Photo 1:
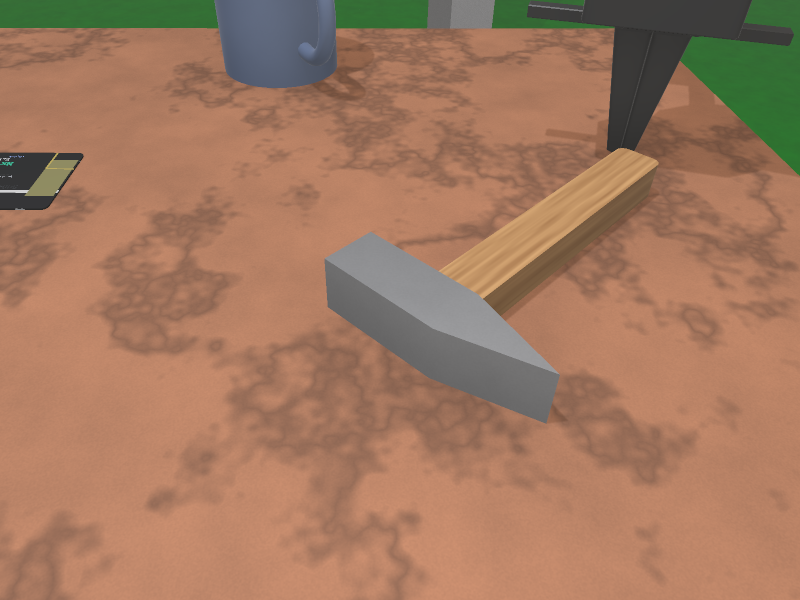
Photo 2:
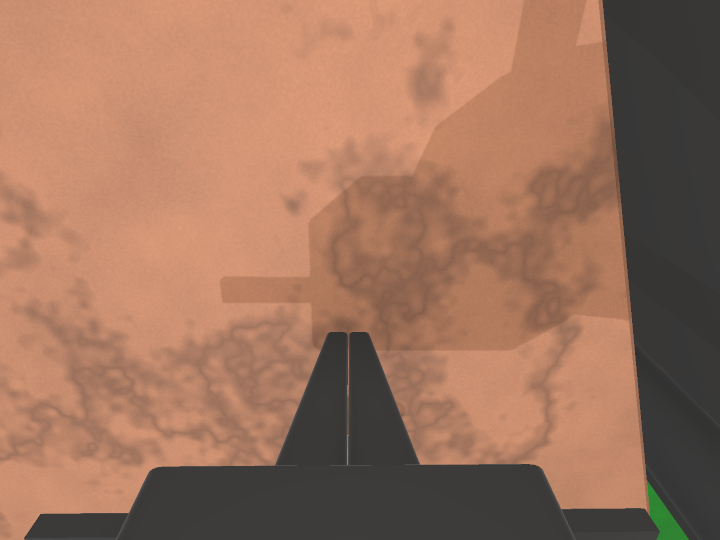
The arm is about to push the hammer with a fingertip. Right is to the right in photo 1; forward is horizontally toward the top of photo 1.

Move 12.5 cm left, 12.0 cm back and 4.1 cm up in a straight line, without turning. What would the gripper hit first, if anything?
Nothing
